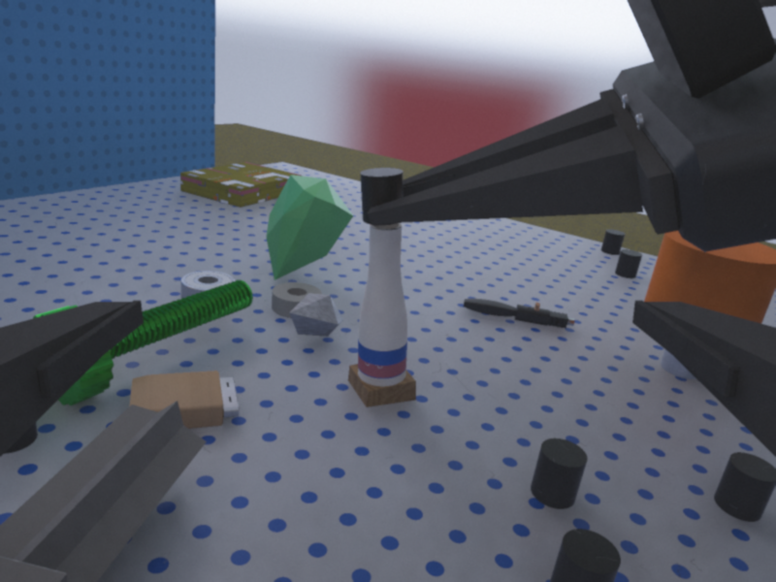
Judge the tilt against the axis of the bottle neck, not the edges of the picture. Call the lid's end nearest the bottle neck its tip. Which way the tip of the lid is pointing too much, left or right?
It points too much to the right.

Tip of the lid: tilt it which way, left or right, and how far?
3° to the left

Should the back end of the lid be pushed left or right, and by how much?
Right, 3°

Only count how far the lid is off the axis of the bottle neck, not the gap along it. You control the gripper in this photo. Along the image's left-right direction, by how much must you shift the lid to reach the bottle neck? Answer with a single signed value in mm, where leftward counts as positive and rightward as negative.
-1 mm

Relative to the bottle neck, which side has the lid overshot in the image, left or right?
Left

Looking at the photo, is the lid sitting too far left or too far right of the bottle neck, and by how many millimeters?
Too far left, 1 mm

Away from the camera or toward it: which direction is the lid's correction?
Away from the camera.

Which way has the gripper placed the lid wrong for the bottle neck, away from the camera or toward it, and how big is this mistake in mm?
Toward the camera, 5 mm.

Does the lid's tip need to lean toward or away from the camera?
It needs to lean away from the camera.

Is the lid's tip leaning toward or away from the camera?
It's leaning toward the camera.

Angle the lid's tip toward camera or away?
away
